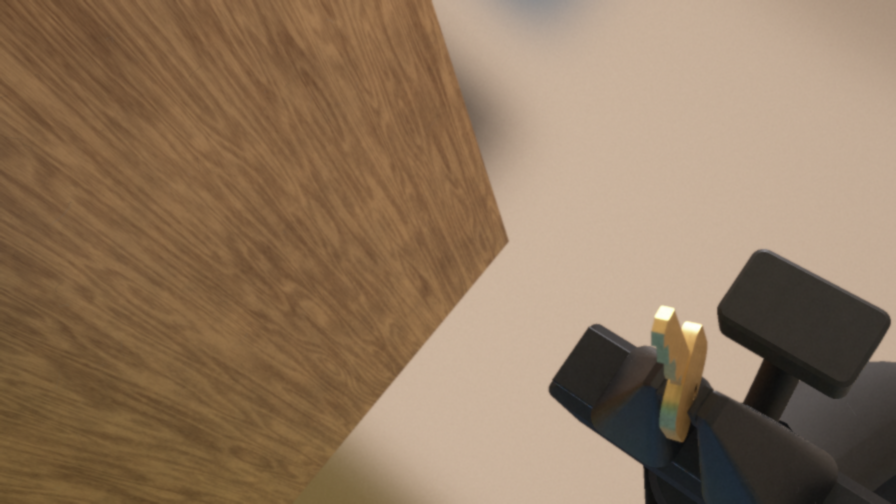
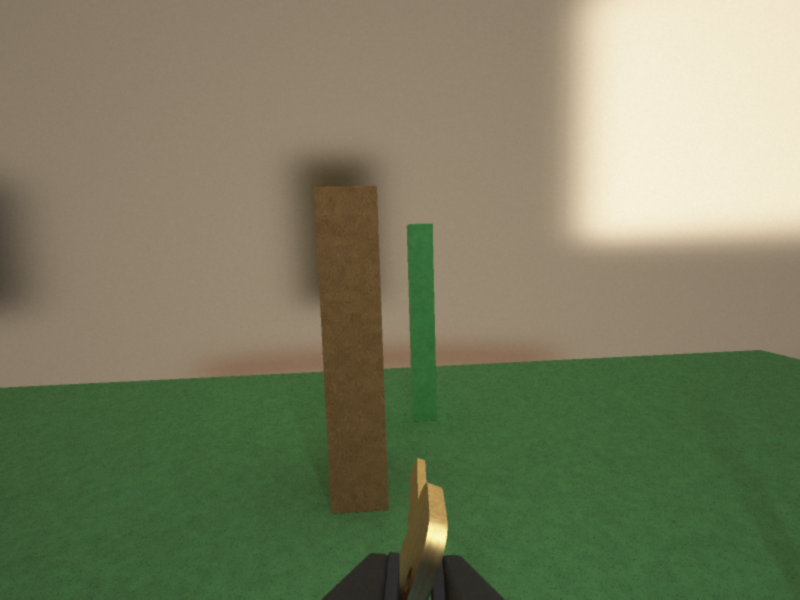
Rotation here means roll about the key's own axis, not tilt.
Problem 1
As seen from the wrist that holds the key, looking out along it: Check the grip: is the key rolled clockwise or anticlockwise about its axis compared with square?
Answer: Clockwise
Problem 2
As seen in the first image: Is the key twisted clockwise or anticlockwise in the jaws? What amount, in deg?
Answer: 19° anticlockwise
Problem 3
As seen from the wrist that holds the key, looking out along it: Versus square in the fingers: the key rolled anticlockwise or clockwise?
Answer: Clockwise
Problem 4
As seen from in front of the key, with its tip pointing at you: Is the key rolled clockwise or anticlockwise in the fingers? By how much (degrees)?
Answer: 19° anticlockwise
